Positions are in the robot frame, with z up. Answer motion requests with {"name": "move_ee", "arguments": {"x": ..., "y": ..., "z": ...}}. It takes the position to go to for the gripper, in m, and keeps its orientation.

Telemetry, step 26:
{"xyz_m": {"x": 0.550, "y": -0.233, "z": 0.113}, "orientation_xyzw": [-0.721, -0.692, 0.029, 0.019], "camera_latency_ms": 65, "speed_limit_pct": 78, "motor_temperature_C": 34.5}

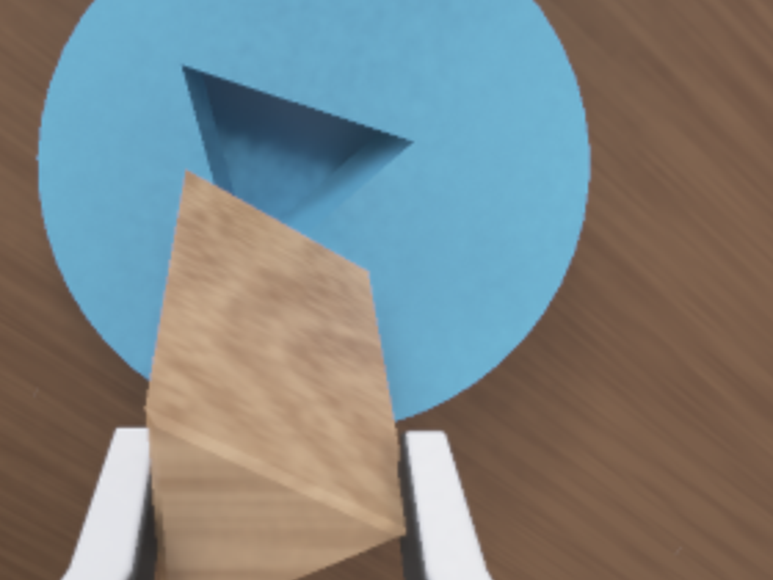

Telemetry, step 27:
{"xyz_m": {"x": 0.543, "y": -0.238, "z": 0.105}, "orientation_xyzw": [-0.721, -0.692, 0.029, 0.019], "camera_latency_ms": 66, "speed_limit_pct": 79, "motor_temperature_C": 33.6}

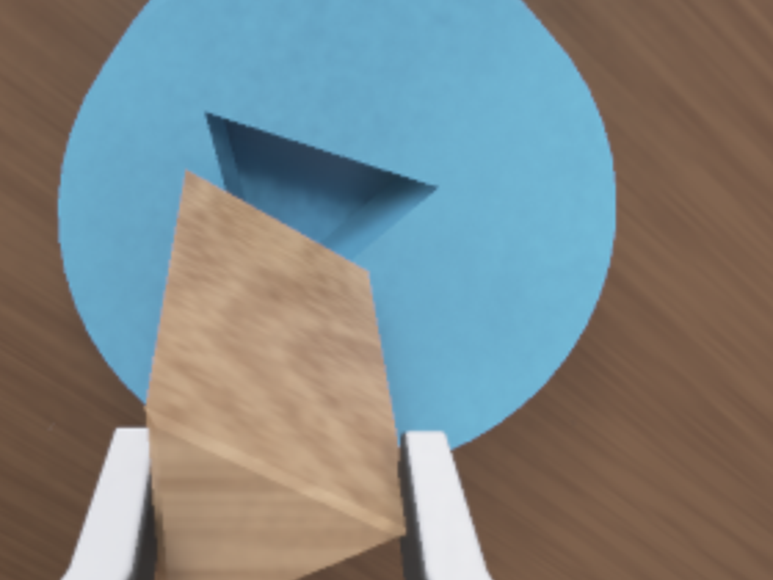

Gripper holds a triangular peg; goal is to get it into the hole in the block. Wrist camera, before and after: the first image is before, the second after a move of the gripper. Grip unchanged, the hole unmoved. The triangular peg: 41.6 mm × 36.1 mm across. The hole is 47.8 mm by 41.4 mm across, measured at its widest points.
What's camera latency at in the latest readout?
66 ms
